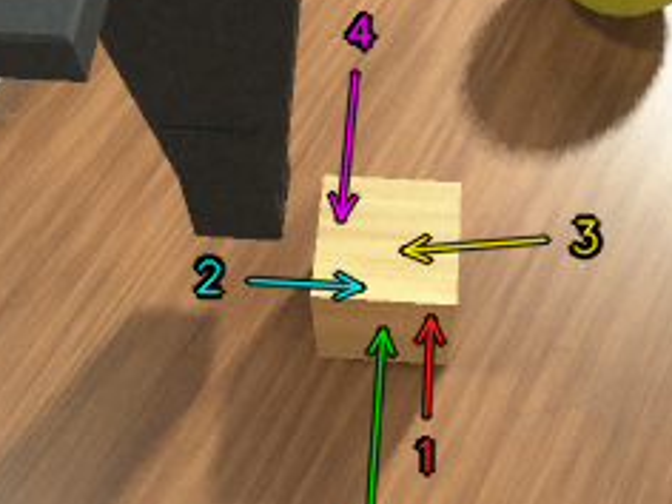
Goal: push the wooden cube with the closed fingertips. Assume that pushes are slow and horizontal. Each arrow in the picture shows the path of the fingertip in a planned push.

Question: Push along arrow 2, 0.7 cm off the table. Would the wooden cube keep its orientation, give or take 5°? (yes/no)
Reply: yes
